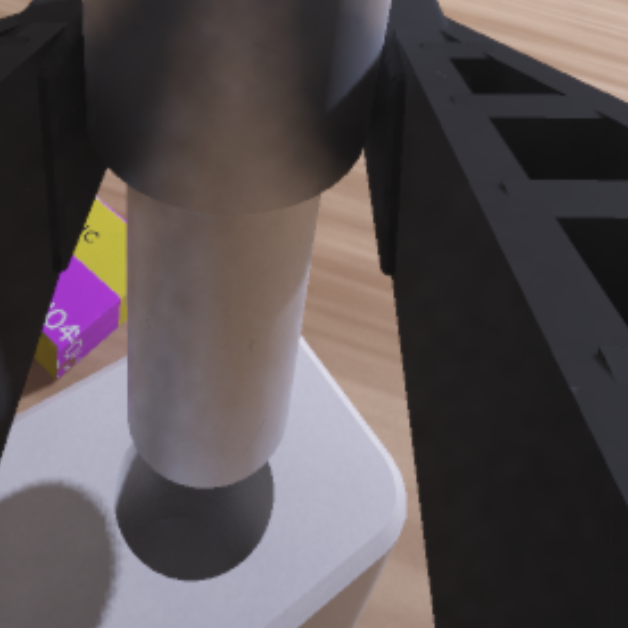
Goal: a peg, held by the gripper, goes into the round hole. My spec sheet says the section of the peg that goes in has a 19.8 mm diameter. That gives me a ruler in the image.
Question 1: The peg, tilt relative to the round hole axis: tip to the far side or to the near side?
Near side
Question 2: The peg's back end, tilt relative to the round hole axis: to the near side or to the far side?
Far side
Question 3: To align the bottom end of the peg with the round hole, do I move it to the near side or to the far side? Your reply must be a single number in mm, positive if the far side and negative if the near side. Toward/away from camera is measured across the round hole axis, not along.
-2.0
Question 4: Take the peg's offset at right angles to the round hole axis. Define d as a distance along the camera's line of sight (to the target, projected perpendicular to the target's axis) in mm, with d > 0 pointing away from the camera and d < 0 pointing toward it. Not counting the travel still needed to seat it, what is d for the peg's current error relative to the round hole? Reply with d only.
2.0
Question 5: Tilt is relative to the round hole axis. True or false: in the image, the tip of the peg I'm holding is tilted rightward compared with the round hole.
True
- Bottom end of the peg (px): (209, 404)
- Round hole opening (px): (195, 488)
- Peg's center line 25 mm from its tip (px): (218, 265)
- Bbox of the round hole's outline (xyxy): [113, 409, 274, 580]
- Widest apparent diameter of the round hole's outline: 173 px
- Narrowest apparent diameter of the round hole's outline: 159 px
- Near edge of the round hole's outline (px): (177, 579)
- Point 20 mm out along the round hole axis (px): (211, 405)
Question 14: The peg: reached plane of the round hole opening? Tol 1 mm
No
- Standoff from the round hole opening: 16.5 mm
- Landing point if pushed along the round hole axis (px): (196, 472)
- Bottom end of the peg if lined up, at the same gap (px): (208, 421)
